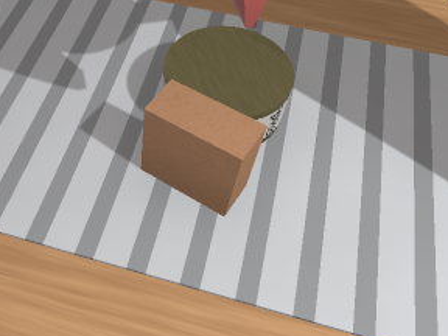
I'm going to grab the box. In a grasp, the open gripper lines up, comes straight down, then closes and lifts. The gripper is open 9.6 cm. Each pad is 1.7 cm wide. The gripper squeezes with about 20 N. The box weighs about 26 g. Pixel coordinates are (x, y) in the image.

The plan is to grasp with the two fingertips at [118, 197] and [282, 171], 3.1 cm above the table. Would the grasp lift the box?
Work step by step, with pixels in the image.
Way in: clear.
The fingers overlap it by 2.7 cm from their tips.
Width at the pads: 3.3 cm
Once gripped, the pads press on it about 15° from head-on.
Weight: about 26 g
Center of mass: [198, 149], 2.7 cm horizontally from the middle of where it's gripped
The pads can hold that.
Answer: Yes
